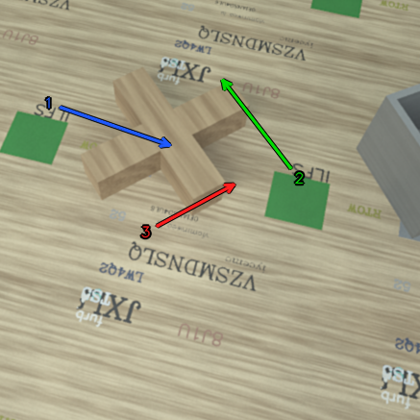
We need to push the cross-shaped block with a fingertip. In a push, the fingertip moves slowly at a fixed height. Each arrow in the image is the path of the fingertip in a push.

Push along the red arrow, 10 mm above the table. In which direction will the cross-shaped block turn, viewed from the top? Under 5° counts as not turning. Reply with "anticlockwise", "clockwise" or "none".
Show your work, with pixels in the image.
The push goes from (157, 225) to (233, 184).
In the image, it goes mostly right.
The center of mass is at (166, 139).
The push's line passes below the center of mass.
Pushing right, below the center of mass, turns it counterclockwise.
Answer: anticlockwise
